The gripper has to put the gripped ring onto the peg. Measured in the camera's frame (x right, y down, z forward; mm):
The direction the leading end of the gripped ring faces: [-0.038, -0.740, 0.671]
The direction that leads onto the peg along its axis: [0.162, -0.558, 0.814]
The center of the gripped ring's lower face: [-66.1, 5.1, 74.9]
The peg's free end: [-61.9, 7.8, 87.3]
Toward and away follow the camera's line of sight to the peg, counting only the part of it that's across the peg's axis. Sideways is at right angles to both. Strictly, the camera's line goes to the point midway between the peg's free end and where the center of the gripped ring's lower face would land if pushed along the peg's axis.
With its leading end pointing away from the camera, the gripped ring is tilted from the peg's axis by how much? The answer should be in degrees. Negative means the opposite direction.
2

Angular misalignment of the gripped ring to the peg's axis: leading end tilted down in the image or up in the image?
Up

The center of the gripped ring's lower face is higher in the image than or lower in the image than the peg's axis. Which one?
Higher
